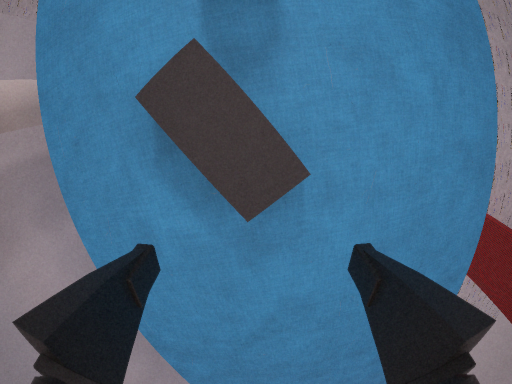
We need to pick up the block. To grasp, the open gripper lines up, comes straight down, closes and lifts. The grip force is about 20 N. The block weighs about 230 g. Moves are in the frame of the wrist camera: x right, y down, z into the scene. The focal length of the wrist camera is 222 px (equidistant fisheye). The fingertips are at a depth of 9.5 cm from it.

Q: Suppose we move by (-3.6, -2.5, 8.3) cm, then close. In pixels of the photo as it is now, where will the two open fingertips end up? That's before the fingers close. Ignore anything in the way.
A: (160, 199) and (267, 199)

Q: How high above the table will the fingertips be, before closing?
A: 1.9 cm

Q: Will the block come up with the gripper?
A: No.

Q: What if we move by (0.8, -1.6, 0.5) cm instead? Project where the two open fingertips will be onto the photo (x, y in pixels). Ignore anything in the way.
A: (175, 224) and (362, 222)

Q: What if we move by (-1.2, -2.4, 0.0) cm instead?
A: (134, 207) and (329, 207)
